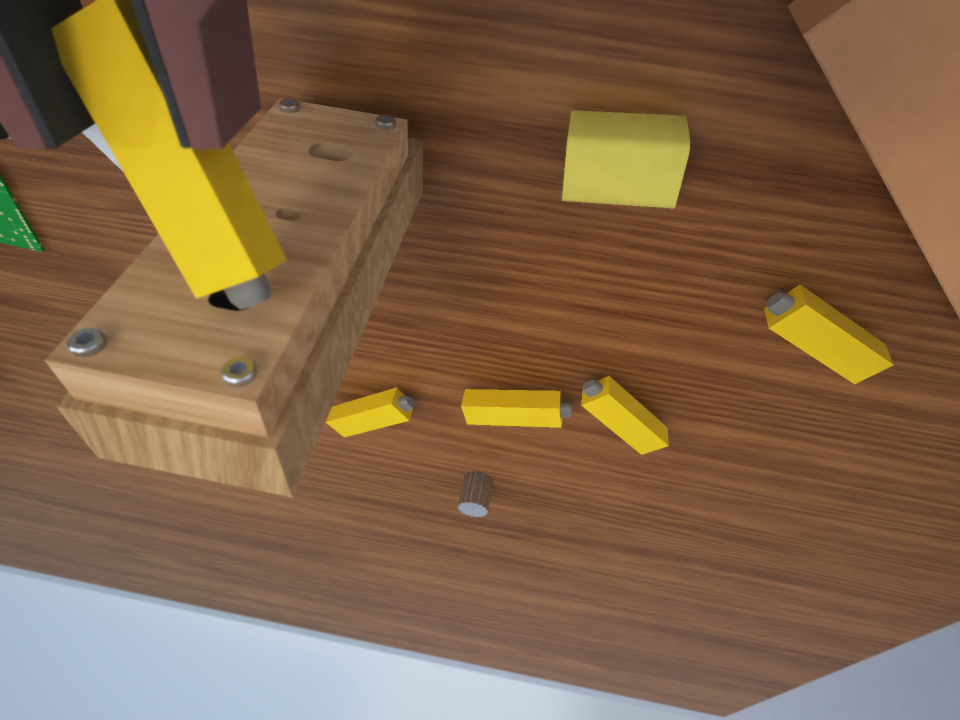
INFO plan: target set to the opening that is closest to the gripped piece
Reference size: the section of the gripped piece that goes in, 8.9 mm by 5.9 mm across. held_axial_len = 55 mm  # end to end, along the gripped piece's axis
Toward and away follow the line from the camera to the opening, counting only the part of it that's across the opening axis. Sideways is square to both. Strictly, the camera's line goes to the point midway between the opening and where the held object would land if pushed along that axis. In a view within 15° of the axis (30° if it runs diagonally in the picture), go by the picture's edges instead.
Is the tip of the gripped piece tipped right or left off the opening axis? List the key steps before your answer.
Tip at [255, 303]
50 mm back along its center line: [118, 46]
If it were straight, that would be at [179, 47]
The difference has a component of 63.1 px left
At about 6.94 px/mm, that's 63.1 / 6.94 = 9.1 mm
Its tail end leans asin(9.1 / 50) = 10° that way, so its tip points right
=> right
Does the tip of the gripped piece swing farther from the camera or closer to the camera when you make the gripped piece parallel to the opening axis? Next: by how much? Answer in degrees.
farther, 36 deg
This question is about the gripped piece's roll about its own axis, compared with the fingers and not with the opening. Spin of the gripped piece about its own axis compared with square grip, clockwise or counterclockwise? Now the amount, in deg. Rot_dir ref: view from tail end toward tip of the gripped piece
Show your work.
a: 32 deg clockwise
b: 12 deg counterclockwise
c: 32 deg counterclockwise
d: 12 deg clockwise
Across its tip, its midline runs from [242, 307] to [268, 298]
Square in the fingers, that would run from [240, 308] to [270, 297]
So it's rolled about 12° clockwise
=> d
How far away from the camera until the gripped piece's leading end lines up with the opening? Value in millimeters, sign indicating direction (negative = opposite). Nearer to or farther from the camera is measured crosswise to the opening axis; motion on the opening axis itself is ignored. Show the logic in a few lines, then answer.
Tip at [255, 303], opening at [232, 298]
Gap along the axis ≈ 4.4 mm
Pushed straight in, it lands at [259, 317]
Its miss has a component of 25.5 px closer to the camera
Scale that way ≈ 3.2 px/mm
Offset = 25.5 / 3.2 = 8.0 mm
=> 8.0
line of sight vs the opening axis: 48 deg
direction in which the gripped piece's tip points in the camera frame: [0.34, 0.87, 0.36]
